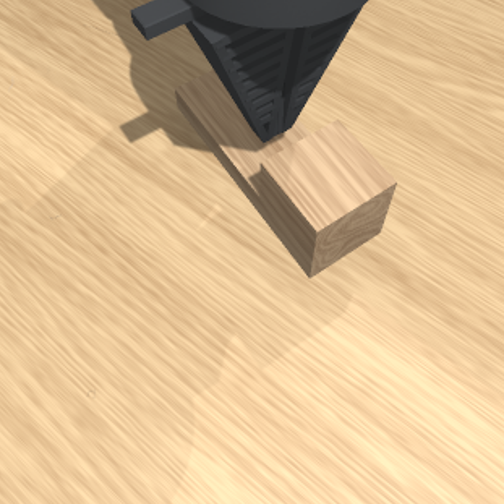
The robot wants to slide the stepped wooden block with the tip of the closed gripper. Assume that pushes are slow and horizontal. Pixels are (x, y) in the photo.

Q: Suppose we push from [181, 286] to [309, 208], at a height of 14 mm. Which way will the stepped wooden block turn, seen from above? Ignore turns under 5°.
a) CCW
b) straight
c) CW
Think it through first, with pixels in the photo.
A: In the photo, it goes mostly right.
The center of mass is at [290, 168].
The push's line passes below the center of mass.
Pushing right, below the center of mass, turns it counterclockwise.
Answer: a
